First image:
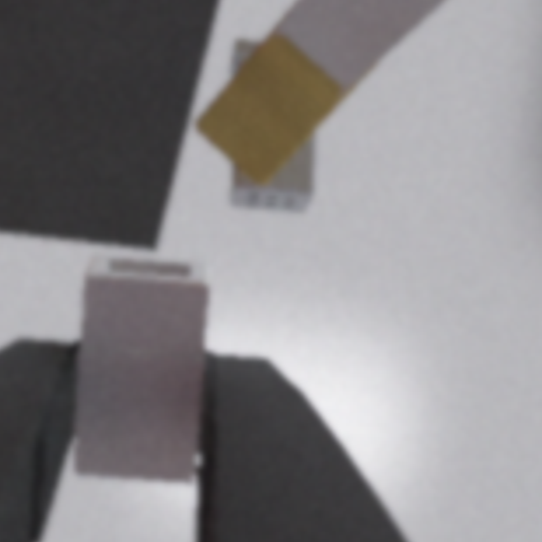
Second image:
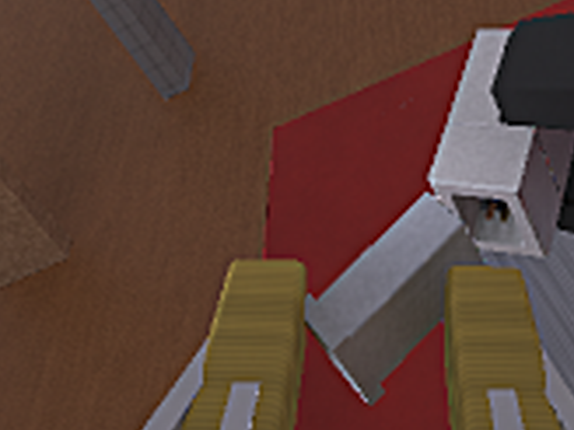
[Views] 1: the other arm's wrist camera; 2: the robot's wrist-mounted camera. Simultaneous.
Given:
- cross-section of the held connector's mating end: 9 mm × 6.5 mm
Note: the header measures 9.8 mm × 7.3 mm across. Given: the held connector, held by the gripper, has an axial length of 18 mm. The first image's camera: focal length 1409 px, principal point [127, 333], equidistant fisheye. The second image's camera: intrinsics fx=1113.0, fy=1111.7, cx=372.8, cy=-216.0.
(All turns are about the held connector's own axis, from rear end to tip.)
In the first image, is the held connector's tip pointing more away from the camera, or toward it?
toward
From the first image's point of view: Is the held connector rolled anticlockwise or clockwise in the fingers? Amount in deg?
32° clockwise
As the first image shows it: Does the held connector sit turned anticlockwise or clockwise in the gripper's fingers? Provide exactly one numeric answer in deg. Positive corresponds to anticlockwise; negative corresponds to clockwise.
-32
